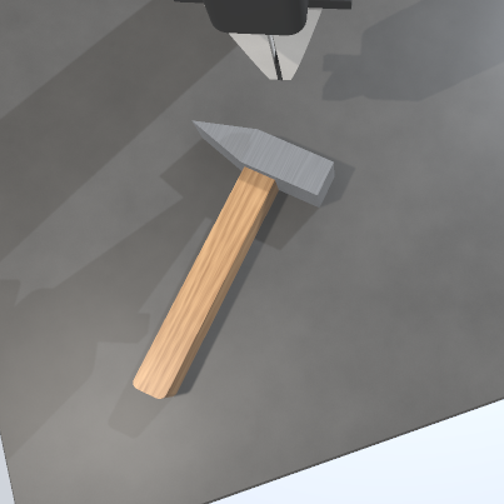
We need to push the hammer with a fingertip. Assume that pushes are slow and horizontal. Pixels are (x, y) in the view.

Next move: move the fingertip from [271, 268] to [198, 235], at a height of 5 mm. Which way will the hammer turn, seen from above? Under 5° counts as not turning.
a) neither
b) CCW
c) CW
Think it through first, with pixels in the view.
In the view, it goes mostly left.
The center of mass is at [267, 173]. Projected to the push's height, it's at [269, 178].
The push's line passes below the center of mass.
Pushing left, below the center of mass, turns it clockwise.
Answer: c
